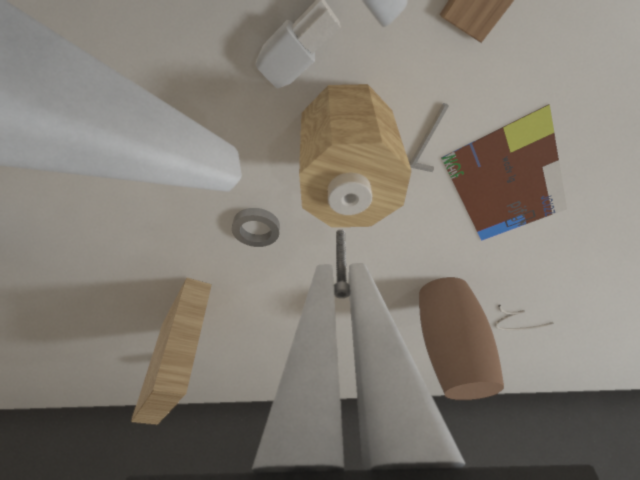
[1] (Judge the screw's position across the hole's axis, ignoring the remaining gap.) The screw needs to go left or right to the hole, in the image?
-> Right
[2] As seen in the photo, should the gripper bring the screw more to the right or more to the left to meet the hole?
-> It should bring it more to the right.
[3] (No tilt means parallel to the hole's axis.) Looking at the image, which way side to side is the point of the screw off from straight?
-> Right
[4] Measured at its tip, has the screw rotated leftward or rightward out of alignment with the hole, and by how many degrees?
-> Rightward, 2°
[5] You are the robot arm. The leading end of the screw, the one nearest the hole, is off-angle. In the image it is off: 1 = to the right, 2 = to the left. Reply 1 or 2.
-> 1
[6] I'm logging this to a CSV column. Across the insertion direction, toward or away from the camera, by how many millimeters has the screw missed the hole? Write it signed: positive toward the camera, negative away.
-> -11.5
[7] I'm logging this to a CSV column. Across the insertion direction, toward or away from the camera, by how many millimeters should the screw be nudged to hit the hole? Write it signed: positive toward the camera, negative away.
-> 11.5
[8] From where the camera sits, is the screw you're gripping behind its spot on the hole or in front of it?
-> Behind
